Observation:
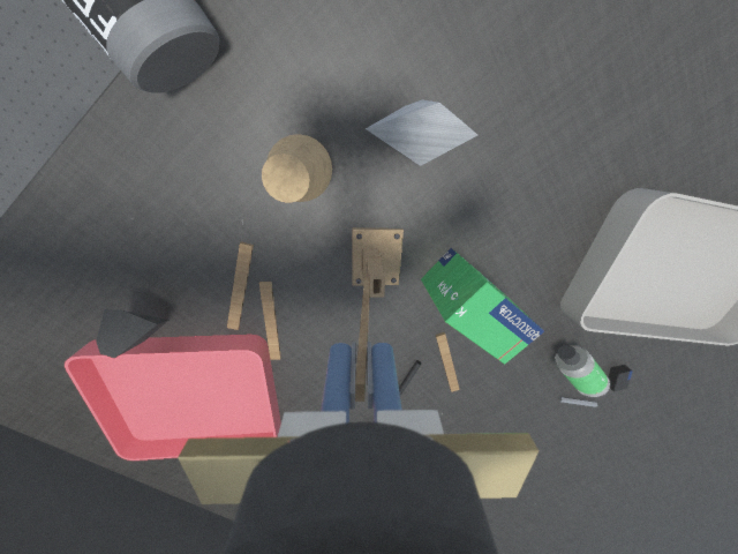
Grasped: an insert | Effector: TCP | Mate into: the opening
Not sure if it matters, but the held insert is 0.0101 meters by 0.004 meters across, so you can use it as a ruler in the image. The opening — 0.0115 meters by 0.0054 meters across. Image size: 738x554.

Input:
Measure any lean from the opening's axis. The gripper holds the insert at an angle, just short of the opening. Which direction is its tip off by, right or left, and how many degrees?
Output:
Right, 7 degrees
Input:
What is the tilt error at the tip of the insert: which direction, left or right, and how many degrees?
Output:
Right, 7°
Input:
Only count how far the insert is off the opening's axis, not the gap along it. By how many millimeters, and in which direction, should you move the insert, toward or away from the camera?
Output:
7.1 mm away from the camera
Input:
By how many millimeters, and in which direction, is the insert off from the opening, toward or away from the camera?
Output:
7.1 mm toward the camera
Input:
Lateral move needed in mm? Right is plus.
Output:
6.1 mm
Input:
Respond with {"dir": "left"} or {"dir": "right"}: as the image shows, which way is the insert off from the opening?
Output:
{"dir": "left"}
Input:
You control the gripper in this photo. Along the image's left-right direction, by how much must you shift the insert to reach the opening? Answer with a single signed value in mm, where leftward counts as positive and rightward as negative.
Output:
-6.1 mm
